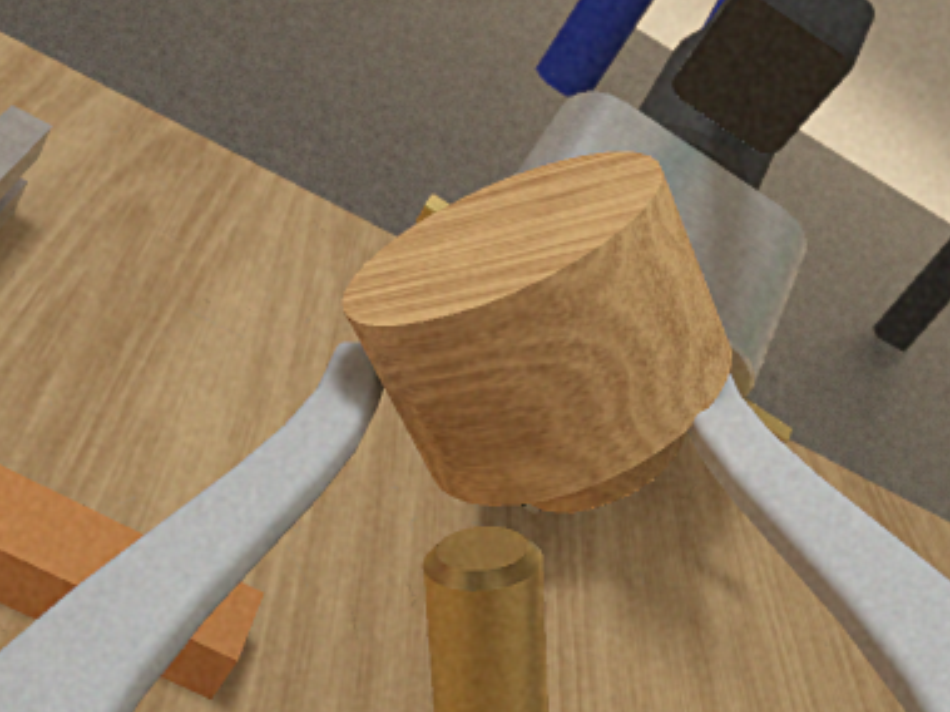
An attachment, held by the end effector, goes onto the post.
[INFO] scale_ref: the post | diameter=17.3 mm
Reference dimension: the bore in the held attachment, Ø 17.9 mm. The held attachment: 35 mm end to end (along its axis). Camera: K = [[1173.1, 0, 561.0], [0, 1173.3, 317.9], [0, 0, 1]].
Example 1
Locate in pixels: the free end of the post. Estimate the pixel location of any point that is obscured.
(482, 547)
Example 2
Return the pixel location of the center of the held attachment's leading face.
(602, 456)
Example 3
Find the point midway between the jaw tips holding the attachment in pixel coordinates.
(529, 354)
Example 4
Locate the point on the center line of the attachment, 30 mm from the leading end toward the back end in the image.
(514, 264)
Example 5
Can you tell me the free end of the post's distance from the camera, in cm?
17.2 cm
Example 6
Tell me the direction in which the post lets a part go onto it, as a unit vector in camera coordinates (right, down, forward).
[0.03, 0.95, 0.29]
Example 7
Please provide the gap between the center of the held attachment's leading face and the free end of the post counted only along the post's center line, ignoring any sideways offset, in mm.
16 mm
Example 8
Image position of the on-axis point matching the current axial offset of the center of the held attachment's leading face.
(476, 441)
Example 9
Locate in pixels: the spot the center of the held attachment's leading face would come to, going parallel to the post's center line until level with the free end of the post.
(605, 565)
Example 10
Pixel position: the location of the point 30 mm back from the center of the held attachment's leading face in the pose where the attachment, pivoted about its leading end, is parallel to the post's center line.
(597, 238)
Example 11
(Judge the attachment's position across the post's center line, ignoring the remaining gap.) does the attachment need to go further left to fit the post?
yes
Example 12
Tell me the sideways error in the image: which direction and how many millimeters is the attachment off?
Right, 17 mm
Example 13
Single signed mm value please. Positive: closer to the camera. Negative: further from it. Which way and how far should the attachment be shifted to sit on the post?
-7
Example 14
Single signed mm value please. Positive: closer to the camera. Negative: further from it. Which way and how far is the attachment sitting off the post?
7
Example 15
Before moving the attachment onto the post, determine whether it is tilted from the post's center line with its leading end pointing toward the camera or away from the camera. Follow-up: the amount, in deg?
Away, 7°
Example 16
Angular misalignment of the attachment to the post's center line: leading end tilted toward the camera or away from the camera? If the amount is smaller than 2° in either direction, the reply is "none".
Away
